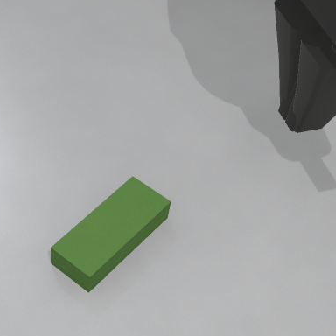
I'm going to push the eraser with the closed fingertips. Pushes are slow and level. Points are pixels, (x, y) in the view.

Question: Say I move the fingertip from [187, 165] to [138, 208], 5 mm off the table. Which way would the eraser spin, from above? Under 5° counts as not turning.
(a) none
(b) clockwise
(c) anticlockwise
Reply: a
